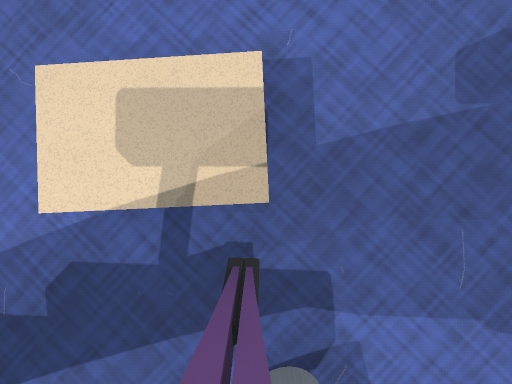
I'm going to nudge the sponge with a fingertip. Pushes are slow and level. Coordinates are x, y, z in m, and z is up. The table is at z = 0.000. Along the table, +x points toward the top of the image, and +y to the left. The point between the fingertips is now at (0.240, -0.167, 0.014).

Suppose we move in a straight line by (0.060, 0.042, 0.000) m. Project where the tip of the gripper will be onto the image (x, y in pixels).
(160, 146)

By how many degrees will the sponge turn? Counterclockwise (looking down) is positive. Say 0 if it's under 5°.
0
